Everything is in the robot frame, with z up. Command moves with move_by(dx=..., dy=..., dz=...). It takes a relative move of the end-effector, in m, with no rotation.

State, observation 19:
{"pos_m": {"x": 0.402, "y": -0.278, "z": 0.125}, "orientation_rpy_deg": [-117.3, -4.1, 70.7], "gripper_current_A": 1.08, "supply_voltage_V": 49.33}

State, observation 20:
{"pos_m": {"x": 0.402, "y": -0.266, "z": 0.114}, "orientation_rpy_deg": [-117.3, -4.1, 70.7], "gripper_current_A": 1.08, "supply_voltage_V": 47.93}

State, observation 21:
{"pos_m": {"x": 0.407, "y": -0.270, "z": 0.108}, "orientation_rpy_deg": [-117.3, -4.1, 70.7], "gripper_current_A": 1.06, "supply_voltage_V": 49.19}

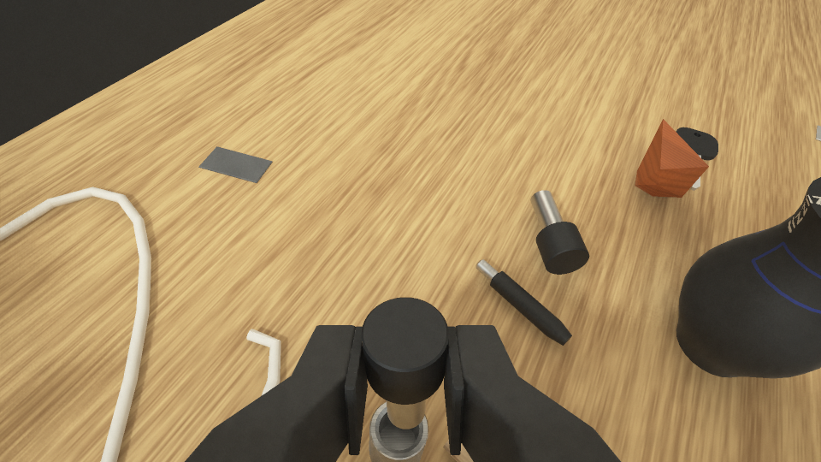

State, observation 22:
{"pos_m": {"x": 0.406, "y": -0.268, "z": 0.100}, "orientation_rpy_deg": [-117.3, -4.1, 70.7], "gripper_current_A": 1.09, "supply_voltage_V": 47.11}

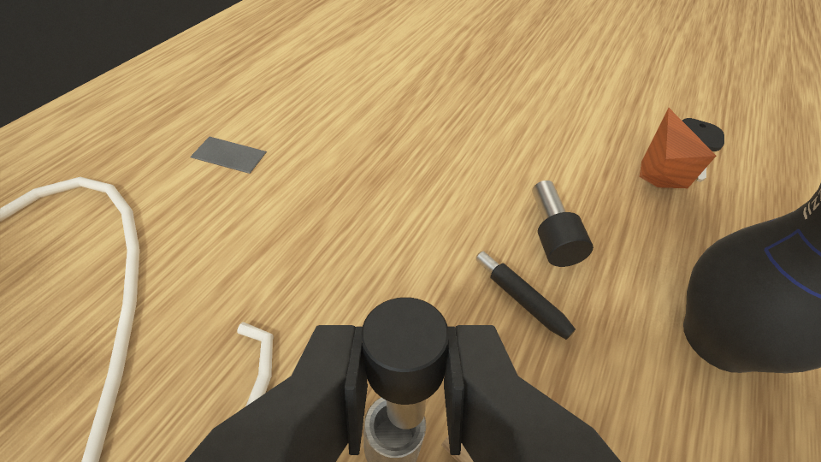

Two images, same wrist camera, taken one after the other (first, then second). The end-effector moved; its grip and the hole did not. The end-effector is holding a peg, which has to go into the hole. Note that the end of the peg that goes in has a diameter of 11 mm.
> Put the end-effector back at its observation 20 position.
move_by(dx=-0.004, dy=0.002, dz=0.014)
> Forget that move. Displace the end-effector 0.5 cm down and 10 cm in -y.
move_by(dx=0.000, dy=-0.100, dz=-0.005)
